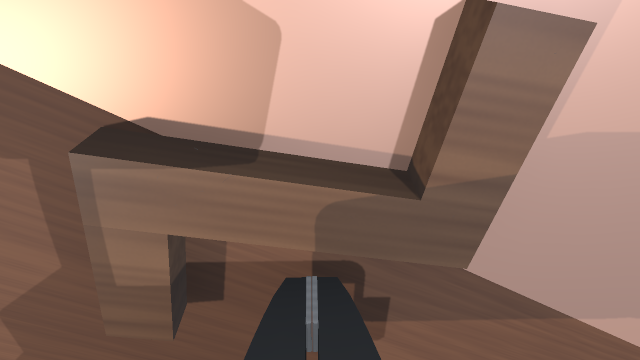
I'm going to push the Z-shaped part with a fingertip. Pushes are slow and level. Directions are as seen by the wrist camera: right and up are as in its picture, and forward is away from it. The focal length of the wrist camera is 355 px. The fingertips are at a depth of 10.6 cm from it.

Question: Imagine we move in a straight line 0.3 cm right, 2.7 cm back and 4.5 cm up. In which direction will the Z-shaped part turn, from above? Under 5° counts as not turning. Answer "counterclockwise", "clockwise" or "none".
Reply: counterclockwise
